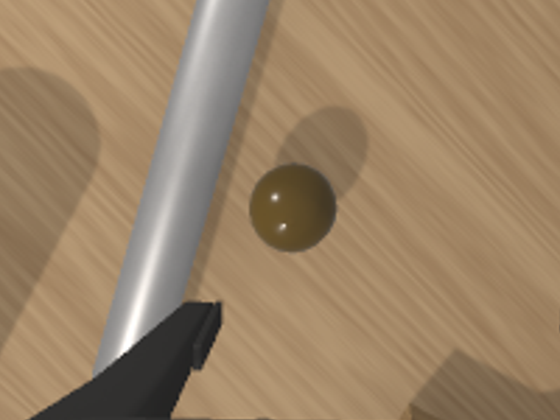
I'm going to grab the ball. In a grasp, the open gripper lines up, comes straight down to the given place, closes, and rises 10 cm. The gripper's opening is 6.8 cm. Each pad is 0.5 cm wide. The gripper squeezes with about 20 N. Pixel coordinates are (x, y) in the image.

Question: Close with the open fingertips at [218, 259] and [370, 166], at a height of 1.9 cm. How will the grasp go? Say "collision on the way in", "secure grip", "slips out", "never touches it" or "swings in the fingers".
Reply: secure grip
